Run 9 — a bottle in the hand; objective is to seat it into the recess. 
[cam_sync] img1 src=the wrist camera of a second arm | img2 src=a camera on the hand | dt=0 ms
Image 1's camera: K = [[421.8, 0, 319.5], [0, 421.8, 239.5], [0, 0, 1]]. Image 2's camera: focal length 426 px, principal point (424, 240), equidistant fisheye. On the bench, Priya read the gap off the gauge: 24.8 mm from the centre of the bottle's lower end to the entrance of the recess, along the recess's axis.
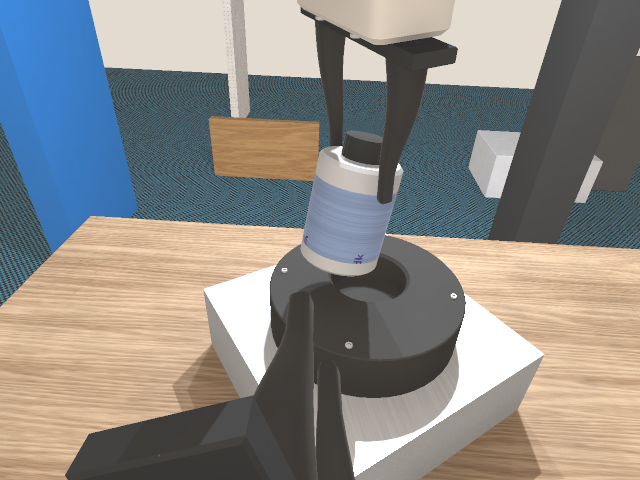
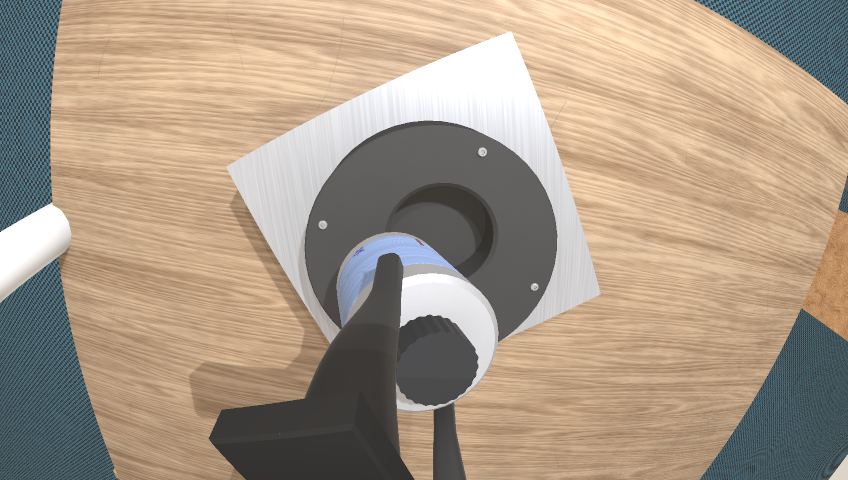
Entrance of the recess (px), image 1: (368, 274)
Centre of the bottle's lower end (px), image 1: (337, 257)
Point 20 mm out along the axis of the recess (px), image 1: (371, 250)
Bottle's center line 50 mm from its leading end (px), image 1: (356, 181)
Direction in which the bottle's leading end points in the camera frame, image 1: [-0.19, 0.88, 0.43]
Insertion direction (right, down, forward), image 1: [-0.03, 0.83, 0.56]
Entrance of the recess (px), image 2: (442, 239)
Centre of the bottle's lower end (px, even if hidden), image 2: (391, 284)
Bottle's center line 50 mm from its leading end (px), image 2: (416, 332)
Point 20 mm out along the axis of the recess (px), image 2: (446, 254)
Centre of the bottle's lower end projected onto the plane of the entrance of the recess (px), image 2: (391, 262)
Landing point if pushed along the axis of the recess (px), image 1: (335, 287)
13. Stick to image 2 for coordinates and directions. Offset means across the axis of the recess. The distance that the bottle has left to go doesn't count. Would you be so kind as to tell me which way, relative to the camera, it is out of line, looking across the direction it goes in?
Away from the camera
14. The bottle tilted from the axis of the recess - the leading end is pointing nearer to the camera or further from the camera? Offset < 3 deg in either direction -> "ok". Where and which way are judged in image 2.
Further
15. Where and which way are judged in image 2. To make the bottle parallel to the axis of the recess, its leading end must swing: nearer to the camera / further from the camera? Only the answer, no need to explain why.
Nearer
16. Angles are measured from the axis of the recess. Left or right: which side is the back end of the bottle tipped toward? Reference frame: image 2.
Right
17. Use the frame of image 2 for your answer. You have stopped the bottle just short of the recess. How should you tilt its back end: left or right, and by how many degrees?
Left, 11°
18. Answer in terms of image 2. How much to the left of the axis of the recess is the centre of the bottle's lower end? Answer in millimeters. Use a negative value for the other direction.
26.2
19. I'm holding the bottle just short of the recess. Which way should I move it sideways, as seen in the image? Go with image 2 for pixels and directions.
Right.
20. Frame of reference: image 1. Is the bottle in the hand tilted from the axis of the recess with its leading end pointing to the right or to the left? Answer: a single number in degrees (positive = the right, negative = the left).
-8
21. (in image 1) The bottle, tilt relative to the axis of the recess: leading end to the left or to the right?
Left
